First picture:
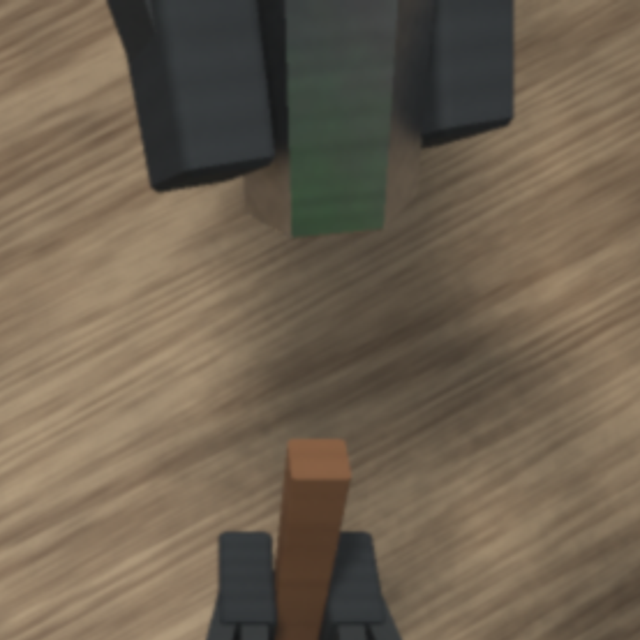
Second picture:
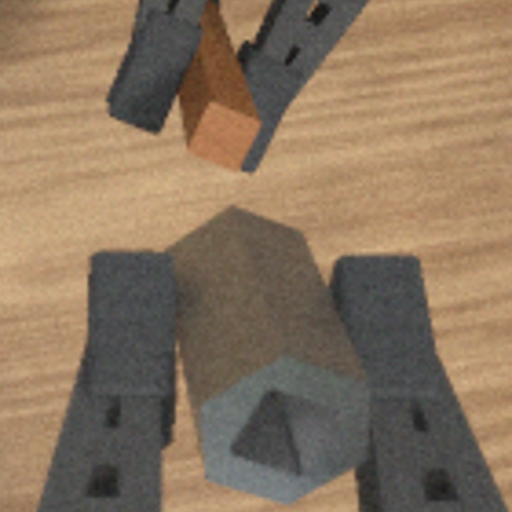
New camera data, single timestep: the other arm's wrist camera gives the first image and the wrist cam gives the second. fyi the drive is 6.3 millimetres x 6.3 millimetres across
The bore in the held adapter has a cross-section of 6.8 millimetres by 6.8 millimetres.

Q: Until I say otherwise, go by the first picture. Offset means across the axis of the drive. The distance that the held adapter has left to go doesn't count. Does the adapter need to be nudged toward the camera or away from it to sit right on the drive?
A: Toward it

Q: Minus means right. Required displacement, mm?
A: -2.2 mm

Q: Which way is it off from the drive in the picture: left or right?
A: Left

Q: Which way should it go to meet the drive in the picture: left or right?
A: Right

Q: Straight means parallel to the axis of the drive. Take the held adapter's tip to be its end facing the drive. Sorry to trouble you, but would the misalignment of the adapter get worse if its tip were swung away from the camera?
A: No

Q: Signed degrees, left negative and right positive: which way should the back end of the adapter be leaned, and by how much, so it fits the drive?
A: +7°

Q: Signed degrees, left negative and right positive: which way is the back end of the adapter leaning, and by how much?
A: -7°

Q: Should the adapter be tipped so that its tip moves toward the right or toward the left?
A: Its tip should move toward the left.
